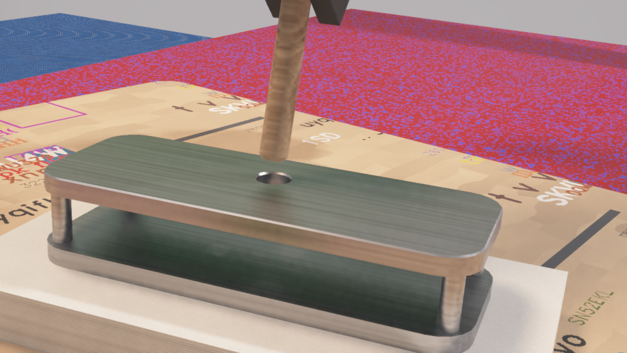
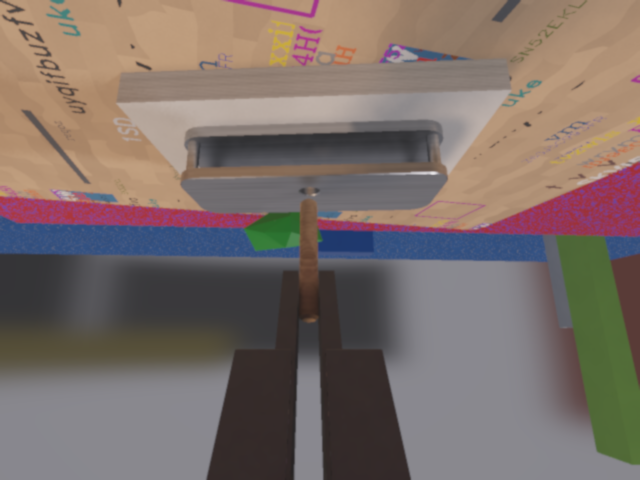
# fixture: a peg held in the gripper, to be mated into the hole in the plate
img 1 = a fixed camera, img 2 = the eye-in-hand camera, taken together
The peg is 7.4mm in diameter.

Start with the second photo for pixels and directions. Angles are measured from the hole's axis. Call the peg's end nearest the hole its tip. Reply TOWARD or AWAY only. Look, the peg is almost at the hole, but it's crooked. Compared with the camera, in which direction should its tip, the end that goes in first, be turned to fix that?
TOWARD
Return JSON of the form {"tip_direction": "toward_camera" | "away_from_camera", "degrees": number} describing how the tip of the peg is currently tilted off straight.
{"tip_direction": "away_from_camera", "degrees": 13.9}
